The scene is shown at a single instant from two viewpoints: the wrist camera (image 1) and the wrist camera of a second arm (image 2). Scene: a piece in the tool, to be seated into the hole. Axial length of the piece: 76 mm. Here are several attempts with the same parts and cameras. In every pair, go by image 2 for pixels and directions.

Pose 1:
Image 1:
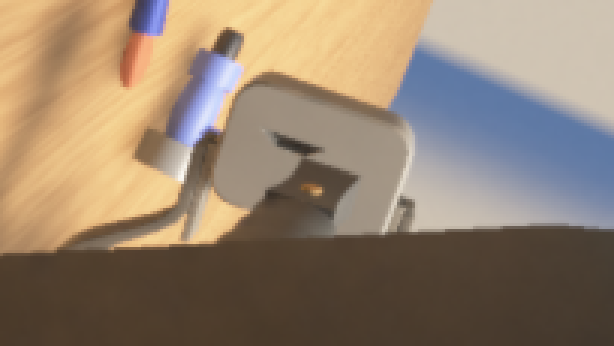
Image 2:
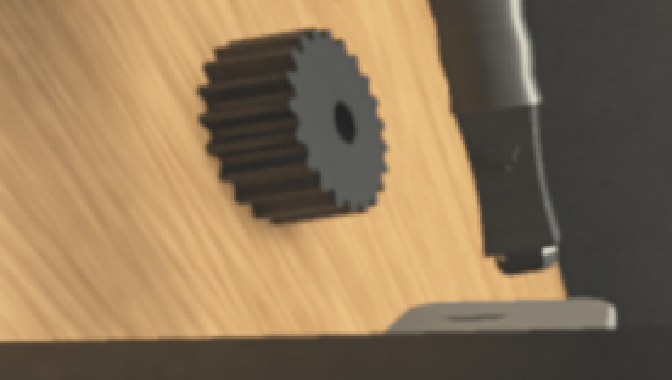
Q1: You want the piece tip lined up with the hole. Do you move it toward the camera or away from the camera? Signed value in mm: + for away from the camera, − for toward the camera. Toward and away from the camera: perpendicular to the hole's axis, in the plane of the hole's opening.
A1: 4.5
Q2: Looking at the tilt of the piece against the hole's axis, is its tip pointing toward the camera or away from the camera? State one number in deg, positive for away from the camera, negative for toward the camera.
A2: 0
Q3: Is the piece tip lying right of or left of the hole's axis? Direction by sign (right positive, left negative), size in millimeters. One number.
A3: 10.8
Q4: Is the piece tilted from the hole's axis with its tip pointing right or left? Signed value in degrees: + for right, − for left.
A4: 7
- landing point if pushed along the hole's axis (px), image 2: (530, 319)

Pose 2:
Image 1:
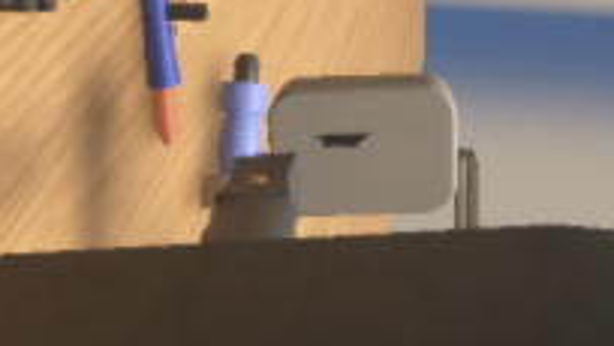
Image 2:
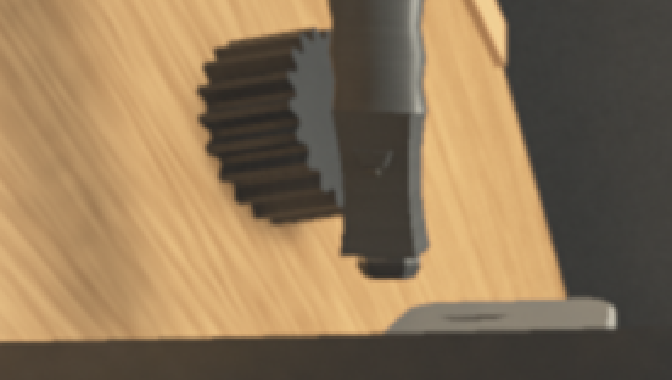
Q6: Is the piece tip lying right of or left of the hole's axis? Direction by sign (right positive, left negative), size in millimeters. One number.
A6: -15.3
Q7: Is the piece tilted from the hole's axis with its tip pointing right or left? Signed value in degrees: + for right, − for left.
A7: -3
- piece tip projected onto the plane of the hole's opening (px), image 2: (392, 324)

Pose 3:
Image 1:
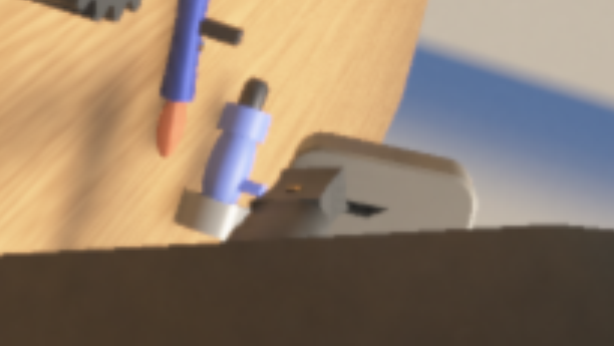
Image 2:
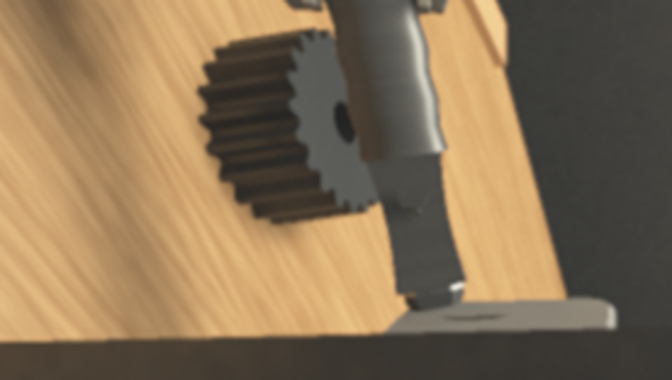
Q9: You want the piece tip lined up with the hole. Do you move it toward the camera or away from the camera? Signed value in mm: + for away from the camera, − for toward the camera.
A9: -6.4
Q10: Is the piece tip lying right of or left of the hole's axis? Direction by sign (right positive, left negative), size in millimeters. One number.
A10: -7.0
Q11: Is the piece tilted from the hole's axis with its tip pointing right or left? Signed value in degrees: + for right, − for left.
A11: 6
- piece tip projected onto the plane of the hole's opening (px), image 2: (437, 311)

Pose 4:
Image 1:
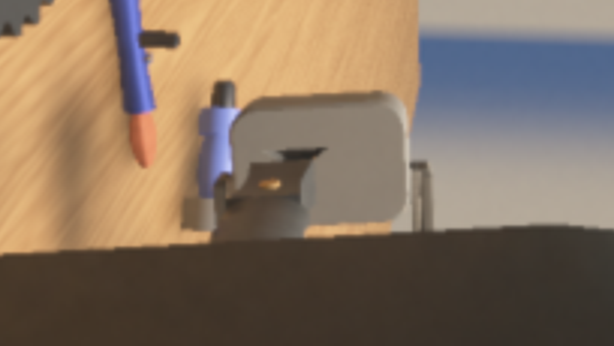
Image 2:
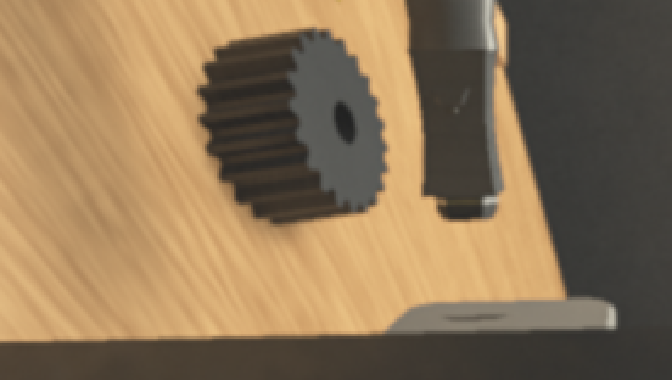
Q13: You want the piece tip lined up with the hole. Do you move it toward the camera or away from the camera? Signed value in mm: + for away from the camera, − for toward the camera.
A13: 0.0
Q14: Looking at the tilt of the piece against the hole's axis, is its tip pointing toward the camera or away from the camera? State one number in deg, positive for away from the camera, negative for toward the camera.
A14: 0
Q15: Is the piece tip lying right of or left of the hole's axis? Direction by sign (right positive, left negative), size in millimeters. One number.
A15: 0.0
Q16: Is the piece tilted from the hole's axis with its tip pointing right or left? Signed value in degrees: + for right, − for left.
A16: 0
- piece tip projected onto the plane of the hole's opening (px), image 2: (474, 317)

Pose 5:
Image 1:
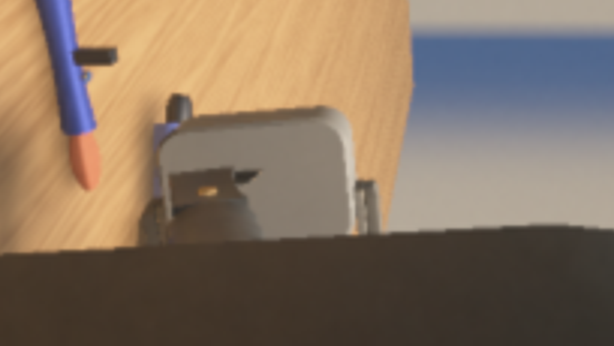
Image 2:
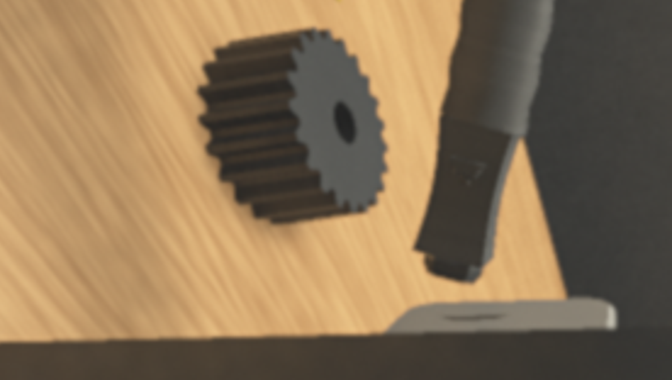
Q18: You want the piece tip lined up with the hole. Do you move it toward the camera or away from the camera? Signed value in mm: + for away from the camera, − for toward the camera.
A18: -1.9
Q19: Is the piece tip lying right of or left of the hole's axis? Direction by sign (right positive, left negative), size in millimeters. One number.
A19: -4.2
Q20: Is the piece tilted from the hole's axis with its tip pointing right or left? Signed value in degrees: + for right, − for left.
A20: -16
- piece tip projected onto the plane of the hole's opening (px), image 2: (452, 316)
